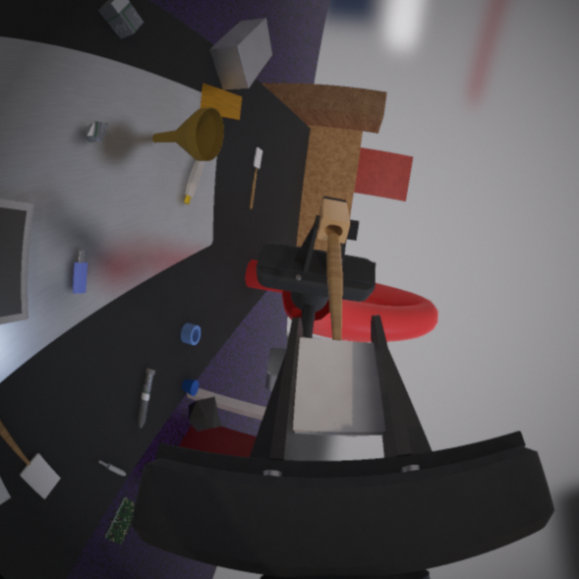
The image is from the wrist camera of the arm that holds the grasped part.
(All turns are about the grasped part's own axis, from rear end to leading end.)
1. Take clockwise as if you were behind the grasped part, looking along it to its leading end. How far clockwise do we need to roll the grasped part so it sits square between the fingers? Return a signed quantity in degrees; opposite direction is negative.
-10

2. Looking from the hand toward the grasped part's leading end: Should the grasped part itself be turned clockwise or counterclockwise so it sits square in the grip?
Counterclockwise

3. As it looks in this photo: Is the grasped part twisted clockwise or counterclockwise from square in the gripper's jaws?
Clockwise

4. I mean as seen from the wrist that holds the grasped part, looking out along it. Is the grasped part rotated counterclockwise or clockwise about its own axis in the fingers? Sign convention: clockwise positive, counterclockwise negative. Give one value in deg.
10
